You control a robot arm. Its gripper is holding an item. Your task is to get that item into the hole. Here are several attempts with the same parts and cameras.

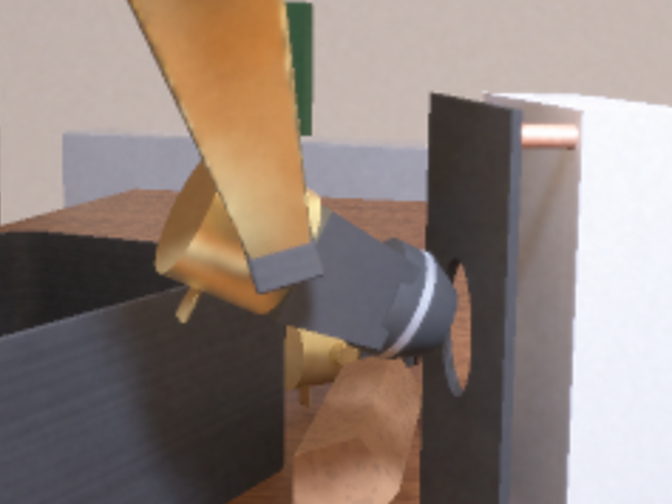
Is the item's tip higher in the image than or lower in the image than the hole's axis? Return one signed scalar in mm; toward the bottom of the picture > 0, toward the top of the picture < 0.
-1.8
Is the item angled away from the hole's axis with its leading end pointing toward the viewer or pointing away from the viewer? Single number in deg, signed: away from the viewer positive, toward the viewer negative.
17
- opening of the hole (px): (455, 327)
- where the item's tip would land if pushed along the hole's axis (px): (453, 319)

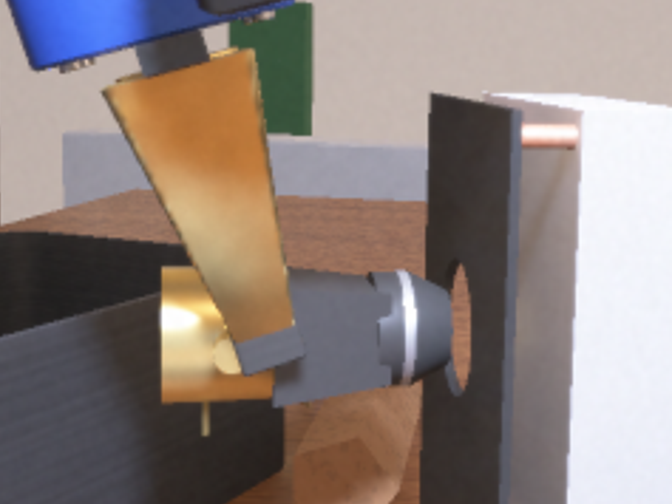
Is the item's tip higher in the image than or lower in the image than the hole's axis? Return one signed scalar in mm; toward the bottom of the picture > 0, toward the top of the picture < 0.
0.0
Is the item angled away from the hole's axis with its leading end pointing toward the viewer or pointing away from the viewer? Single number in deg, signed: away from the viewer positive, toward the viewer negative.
0
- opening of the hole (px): (455, 327)
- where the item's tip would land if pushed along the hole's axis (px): (455, 327)

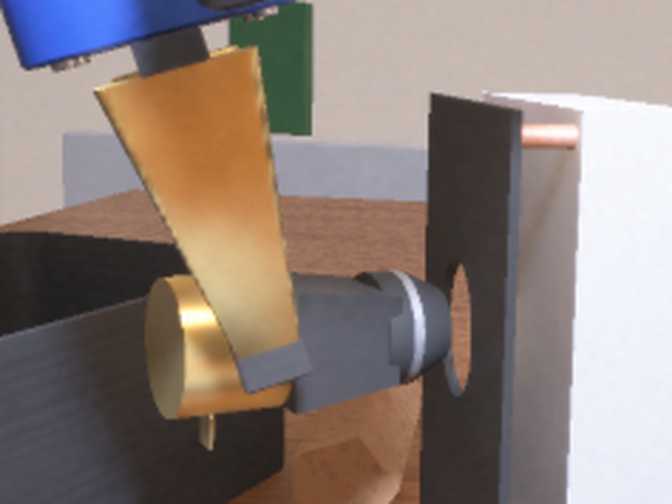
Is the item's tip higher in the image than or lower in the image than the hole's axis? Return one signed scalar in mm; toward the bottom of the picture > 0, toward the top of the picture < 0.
-0.8
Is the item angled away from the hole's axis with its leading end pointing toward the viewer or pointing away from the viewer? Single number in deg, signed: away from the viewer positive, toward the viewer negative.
16
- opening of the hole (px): (455, 327)
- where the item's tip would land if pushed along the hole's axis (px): (452, 323)

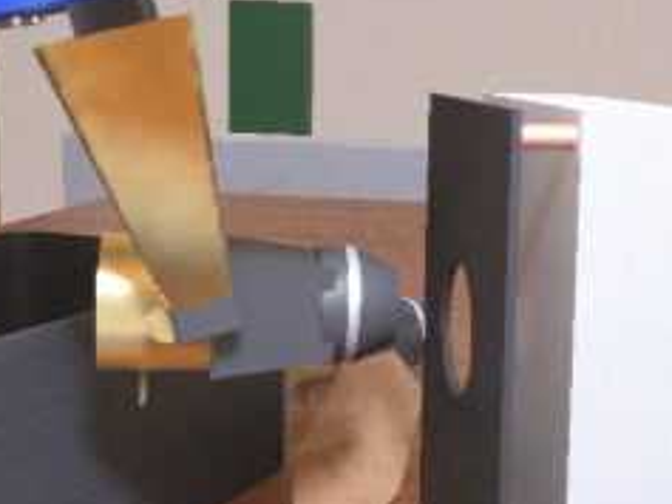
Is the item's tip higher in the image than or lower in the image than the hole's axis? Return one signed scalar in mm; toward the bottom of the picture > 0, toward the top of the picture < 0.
-5.5
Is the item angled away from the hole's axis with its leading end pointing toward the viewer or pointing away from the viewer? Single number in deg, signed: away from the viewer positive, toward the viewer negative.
0
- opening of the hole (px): (455, 327)
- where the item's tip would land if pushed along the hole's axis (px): (456, 303)

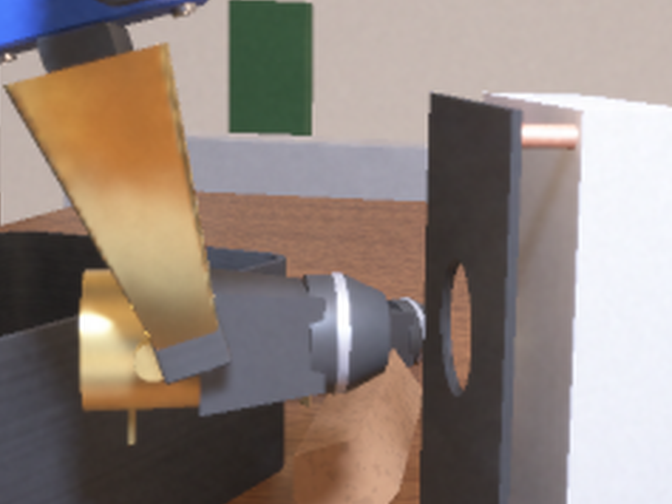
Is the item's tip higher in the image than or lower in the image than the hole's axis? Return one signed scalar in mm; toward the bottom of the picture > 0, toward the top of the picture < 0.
0.8
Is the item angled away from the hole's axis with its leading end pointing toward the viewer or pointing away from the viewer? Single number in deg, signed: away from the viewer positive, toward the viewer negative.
0
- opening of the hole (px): (455, 327)
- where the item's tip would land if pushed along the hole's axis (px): (460, 330)

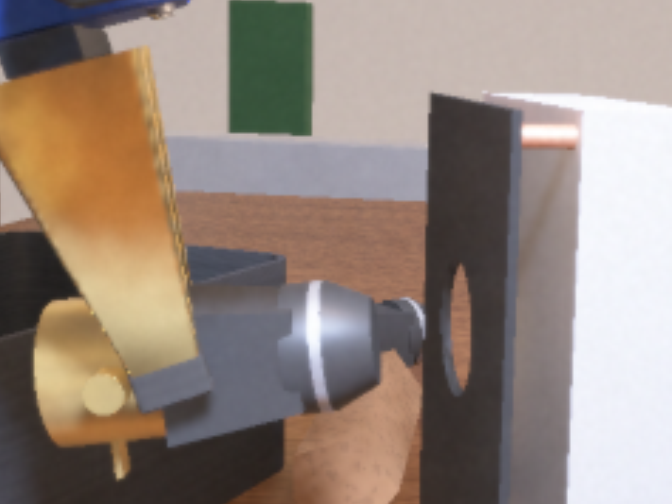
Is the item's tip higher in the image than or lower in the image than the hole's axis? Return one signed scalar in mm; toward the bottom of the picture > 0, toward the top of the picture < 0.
2.4
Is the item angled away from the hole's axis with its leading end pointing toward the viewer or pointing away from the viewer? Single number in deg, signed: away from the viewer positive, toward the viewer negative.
-14
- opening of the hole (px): (455, 327)
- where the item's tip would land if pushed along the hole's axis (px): (488, 337)

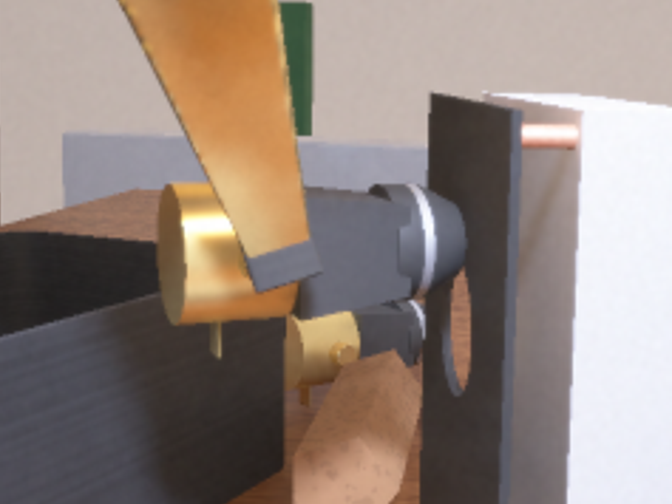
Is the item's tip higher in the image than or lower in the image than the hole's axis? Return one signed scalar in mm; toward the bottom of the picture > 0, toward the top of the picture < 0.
-20.5
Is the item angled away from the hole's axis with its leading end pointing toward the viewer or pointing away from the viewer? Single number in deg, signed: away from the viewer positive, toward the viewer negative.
11
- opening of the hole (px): (455, 327)
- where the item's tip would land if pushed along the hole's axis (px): (458, 239)

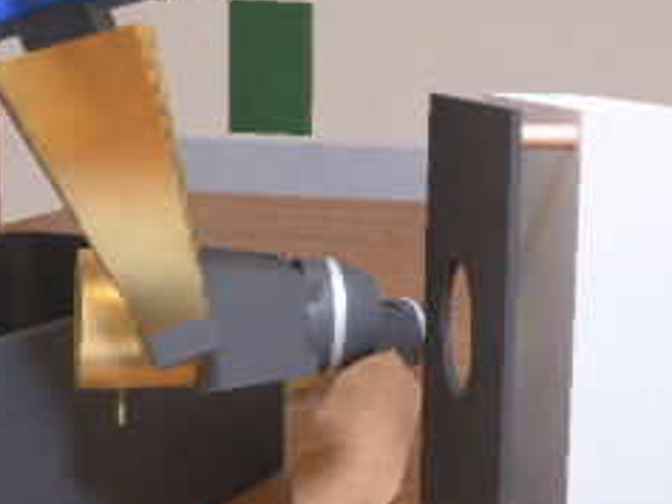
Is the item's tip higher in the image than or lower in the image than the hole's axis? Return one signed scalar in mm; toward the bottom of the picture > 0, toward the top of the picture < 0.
-3.2
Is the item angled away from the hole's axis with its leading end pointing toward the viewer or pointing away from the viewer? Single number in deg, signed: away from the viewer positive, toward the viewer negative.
7
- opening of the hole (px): (455, 327)
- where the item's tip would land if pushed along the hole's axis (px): (454, 313)
